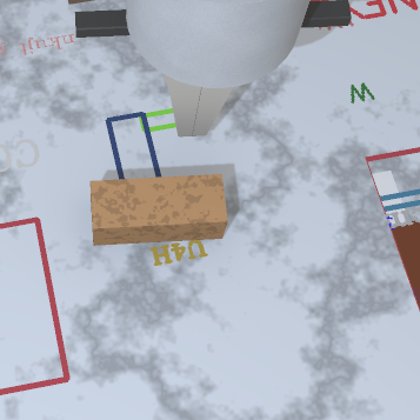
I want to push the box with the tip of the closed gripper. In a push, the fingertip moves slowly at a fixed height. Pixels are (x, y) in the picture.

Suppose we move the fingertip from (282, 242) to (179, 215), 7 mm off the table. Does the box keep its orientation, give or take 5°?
Yes.
